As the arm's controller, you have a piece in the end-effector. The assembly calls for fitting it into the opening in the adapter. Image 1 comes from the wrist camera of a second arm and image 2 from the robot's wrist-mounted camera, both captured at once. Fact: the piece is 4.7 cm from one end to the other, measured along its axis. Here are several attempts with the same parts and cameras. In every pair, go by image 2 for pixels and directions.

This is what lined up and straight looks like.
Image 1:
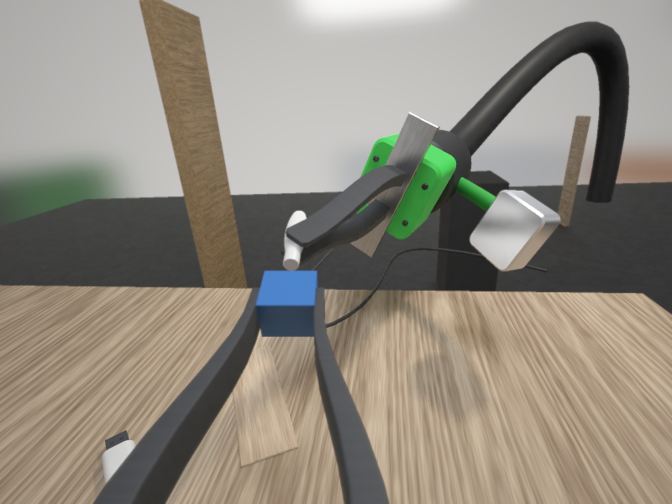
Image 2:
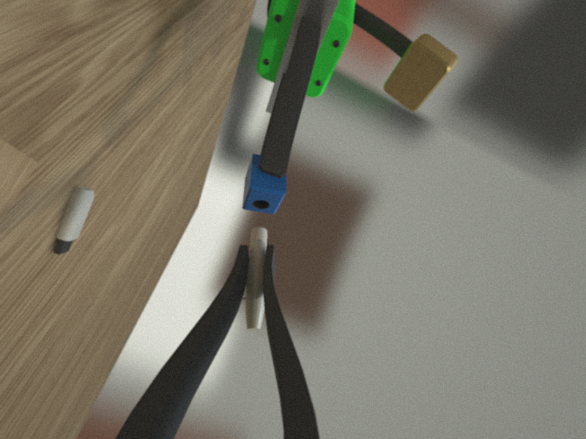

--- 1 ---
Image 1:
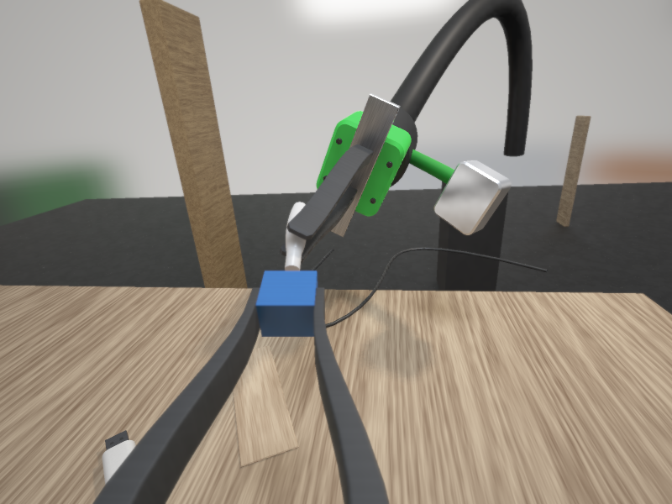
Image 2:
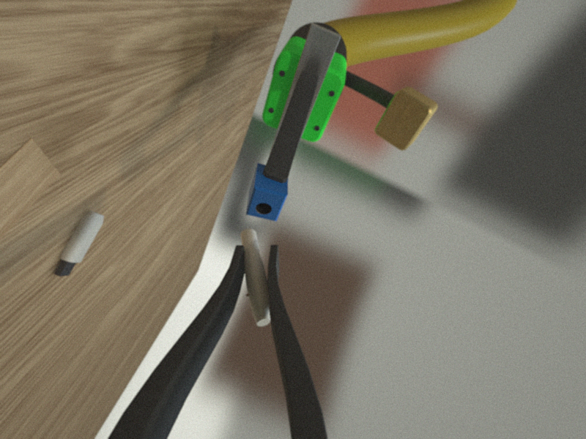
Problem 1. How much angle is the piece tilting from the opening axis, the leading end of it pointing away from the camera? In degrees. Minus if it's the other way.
-1

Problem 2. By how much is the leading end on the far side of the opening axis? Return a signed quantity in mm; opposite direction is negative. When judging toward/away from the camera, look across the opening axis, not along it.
-0.6

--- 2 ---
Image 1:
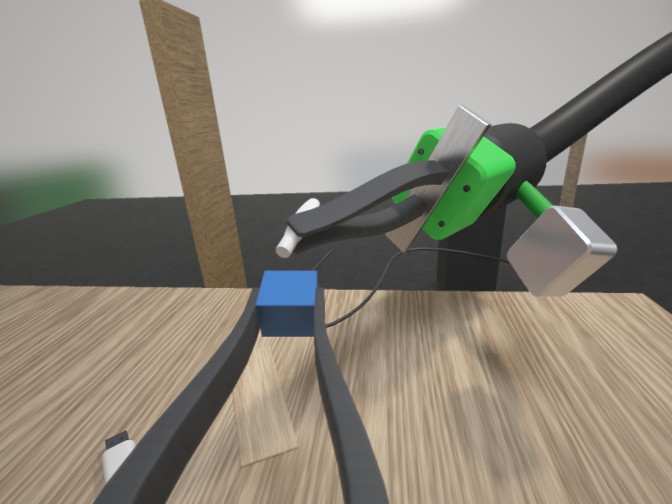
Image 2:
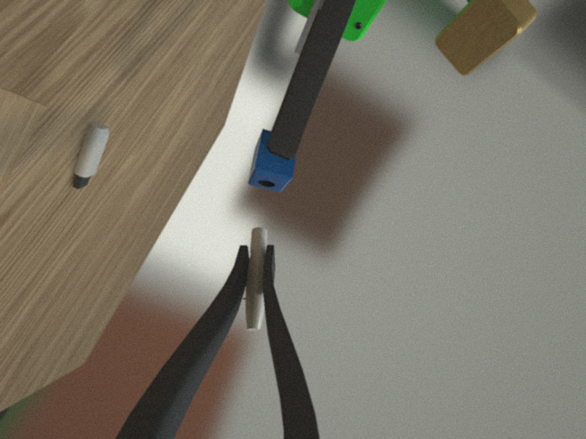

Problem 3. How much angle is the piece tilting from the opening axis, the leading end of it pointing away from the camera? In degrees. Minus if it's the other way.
+16

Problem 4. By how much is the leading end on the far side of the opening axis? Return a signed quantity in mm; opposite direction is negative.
+5.0

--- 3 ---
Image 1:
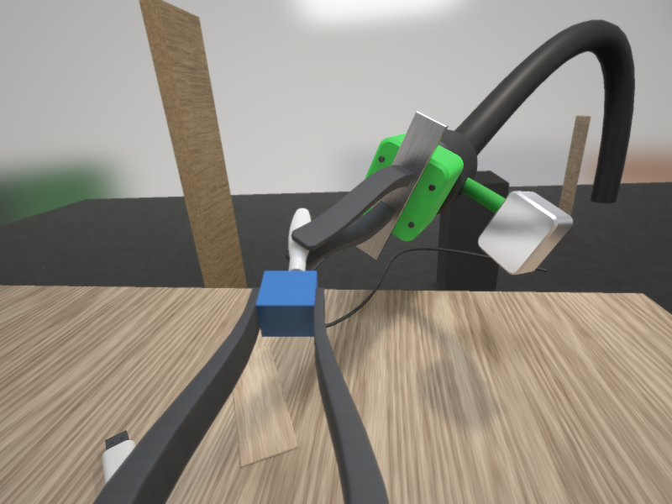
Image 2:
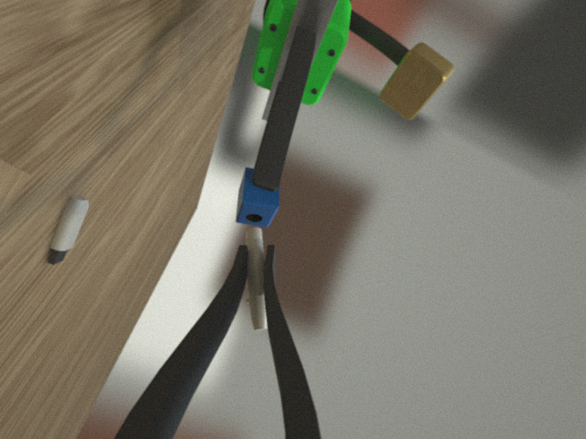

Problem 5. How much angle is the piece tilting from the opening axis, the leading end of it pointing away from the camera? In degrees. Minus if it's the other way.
-2

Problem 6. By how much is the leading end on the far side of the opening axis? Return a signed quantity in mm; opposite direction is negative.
-3.3
